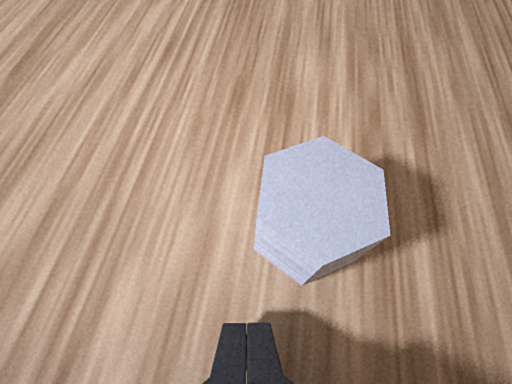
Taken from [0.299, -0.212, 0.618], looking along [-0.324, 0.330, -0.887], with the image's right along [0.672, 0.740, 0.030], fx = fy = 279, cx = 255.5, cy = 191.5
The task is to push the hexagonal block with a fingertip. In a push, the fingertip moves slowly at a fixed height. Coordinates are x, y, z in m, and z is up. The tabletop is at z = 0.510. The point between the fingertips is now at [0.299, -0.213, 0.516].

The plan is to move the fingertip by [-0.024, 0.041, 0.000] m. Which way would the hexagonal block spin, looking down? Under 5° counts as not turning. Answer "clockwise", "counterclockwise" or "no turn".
clockwise

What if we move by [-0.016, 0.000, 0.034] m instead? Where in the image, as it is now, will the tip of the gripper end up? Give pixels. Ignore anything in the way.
[200, 284]
